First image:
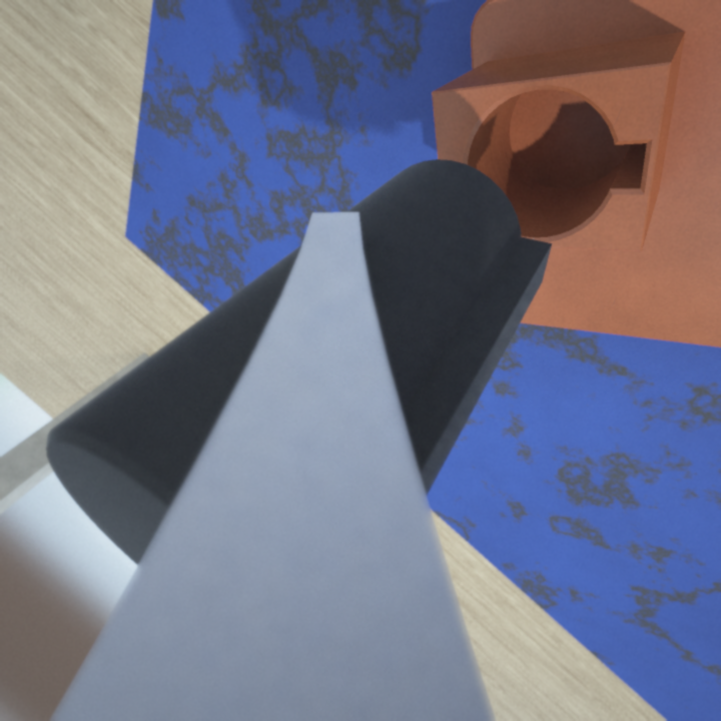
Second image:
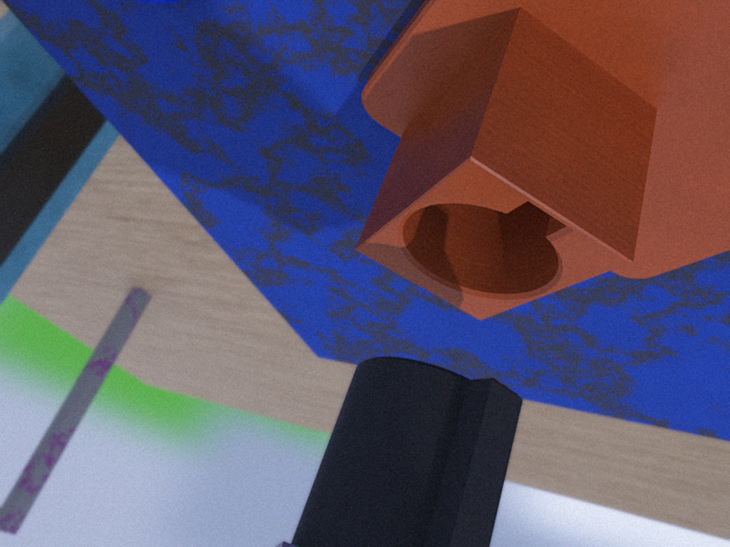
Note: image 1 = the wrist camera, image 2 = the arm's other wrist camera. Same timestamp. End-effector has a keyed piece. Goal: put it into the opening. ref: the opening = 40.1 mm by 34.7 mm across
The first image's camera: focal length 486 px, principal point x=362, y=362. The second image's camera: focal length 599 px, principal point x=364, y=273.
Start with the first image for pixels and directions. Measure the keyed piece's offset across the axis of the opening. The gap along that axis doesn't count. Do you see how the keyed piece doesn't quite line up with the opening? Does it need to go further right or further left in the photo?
It needs to go further right.
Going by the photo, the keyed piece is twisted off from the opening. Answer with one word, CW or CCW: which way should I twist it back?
CCW
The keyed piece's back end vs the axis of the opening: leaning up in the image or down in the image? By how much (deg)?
0 degrees
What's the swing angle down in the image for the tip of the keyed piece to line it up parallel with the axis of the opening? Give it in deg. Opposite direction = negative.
0
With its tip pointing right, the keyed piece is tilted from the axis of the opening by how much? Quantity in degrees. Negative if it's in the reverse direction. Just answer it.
0
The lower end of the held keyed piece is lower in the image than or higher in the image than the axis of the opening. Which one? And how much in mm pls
Lower, 7 mm
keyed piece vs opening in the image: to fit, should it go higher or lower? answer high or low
high
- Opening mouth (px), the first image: x=535, y=171
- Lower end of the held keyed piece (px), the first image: x=445, y=237
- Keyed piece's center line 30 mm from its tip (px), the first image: x=381, y=306
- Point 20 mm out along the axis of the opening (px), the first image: x=510, y=202
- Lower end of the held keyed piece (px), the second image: x=430, y=390
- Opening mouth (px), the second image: x=476, y=256
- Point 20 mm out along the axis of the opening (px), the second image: x=452, y=336
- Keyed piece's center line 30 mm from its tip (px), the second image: x=387, y=531
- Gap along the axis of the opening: 28 mm
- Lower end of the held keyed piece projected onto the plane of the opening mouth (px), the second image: x=463, y=281
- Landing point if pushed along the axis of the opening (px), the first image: x=487, y=192
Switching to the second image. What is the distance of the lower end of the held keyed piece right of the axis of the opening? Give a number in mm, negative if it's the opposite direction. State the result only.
-1
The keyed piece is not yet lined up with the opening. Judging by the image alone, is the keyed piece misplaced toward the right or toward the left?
Toward the left
